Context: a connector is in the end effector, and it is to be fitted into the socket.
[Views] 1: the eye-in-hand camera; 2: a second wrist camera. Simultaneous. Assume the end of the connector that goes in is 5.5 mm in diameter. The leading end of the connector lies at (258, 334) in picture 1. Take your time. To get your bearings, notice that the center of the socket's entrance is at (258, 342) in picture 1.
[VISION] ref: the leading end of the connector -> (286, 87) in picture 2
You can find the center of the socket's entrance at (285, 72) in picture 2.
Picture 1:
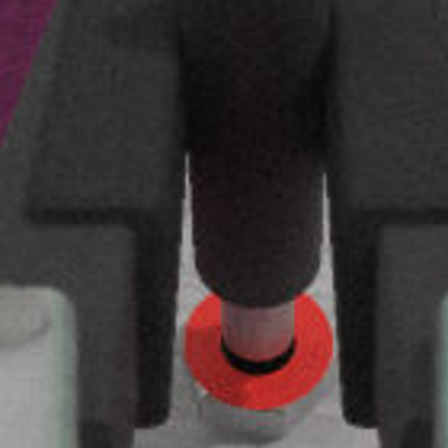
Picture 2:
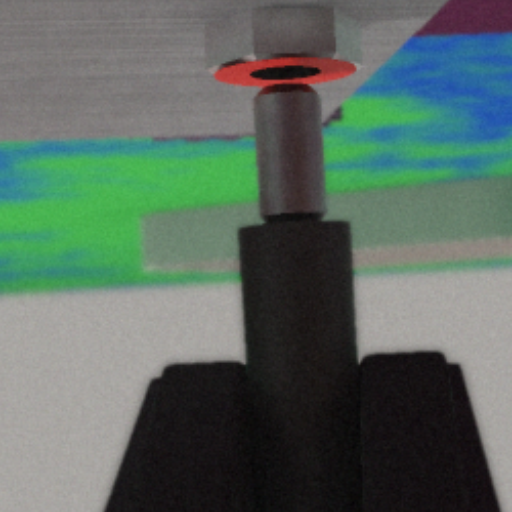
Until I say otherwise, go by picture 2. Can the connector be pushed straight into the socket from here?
Yes. It's lined up and straight, so push it straight in.
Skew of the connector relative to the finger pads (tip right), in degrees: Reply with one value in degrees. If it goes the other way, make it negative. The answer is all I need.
0
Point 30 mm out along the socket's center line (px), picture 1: (258, 101)
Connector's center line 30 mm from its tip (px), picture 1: (255, 90)
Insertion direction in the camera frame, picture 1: [0.00, 0.66, 0.75]
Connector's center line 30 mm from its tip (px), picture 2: (307, 459)
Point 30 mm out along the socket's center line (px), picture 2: (304, 445)
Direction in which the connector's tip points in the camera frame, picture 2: [-0.06, -1.00, -0.08]
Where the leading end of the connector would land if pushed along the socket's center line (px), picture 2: (285, 72)
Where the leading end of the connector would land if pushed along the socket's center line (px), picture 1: (258, 342)
